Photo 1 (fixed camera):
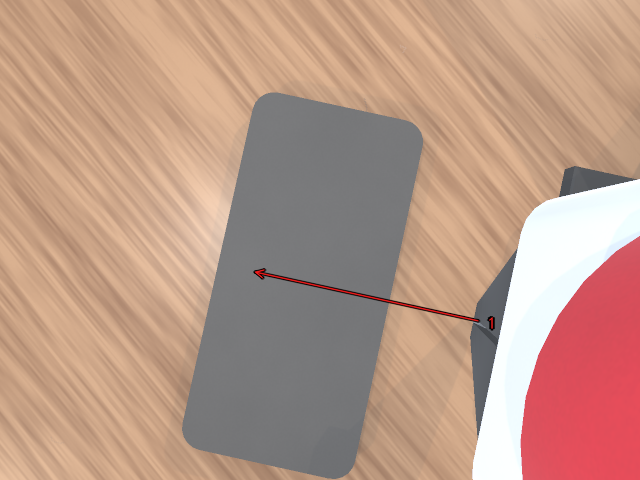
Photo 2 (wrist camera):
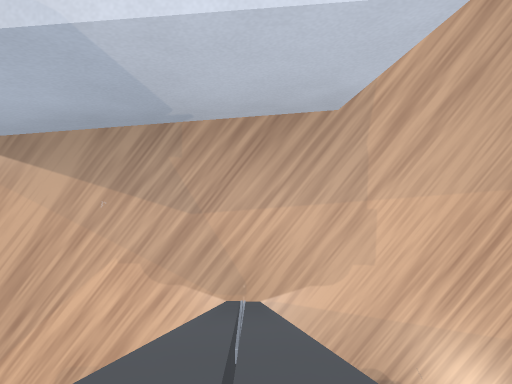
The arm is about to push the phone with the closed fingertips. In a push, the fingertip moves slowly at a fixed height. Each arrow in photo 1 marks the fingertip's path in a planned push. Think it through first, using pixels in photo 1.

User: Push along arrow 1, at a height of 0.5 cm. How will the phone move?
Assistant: Center of mass: (303, 283)
Path: (478, 320) to (255, 272)
The line of the push goes through the center of mass.
That leaves almost no lever to turn it.
Answer: It slides along with almost no turn.
